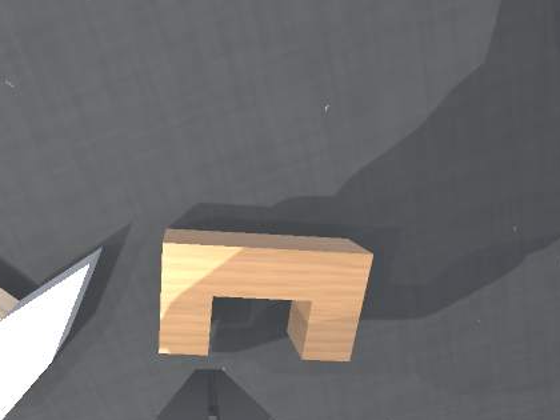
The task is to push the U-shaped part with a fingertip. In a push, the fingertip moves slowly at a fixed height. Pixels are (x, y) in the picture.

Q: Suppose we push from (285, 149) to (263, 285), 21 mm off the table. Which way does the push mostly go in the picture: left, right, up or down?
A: down

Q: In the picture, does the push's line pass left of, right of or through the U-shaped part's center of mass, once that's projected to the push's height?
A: Through it

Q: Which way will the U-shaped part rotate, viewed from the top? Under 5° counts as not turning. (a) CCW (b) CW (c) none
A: c
